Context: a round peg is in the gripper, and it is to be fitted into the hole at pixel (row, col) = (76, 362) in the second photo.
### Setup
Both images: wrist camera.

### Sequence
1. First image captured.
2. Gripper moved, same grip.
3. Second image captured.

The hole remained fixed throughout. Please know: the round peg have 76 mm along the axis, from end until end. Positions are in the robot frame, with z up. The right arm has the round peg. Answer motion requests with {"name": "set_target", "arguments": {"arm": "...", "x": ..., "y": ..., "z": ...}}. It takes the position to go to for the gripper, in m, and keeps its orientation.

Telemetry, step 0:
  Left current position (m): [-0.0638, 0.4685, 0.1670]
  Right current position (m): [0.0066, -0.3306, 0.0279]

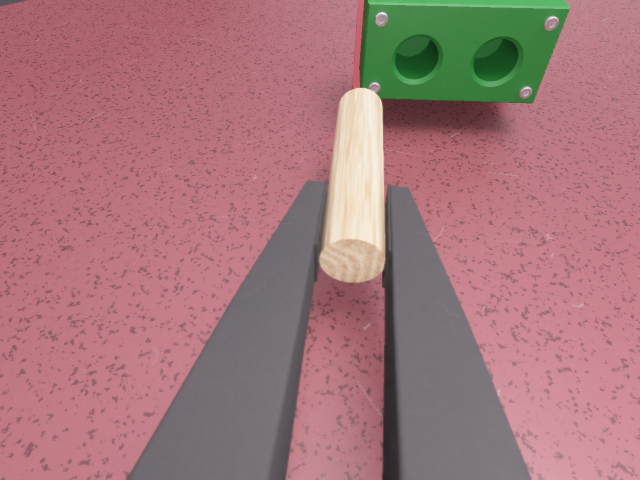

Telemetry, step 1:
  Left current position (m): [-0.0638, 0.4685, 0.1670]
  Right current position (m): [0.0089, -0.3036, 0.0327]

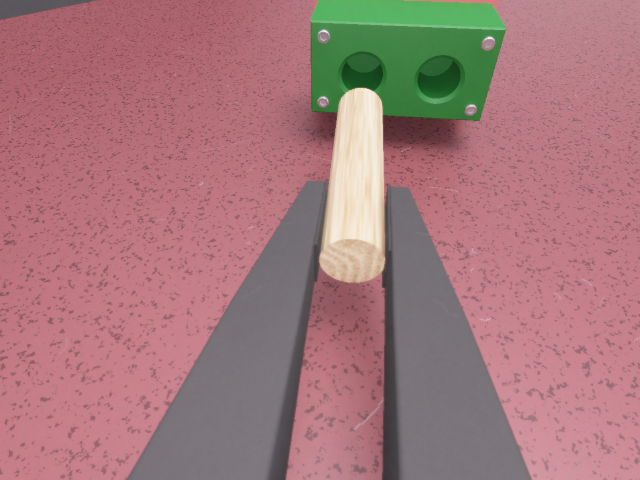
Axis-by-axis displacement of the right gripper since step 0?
[0.0023, 0.0270, 0.0048]
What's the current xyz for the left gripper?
[-0.0638, 0.4685, 0.1670]
